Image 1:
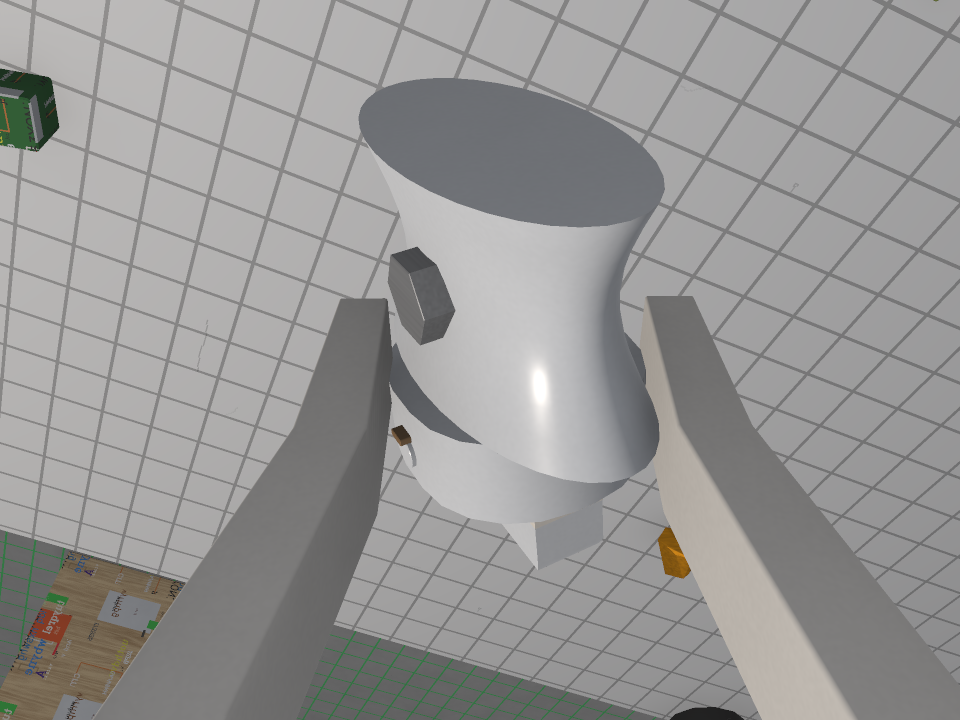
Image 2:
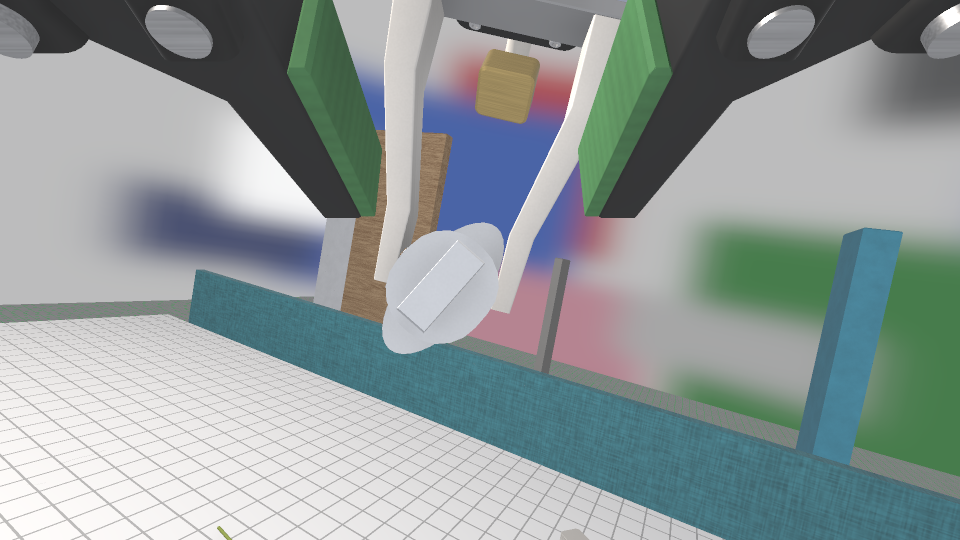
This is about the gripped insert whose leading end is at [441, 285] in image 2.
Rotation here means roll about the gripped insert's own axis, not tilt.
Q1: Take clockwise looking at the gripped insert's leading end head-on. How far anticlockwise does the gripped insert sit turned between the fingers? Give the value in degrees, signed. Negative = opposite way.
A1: -27
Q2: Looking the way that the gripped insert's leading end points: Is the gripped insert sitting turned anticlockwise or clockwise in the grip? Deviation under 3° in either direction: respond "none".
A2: anticlockwise
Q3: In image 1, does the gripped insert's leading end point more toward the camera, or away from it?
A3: away
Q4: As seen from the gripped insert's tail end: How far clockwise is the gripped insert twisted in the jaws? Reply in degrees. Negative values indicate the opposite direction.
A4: -27
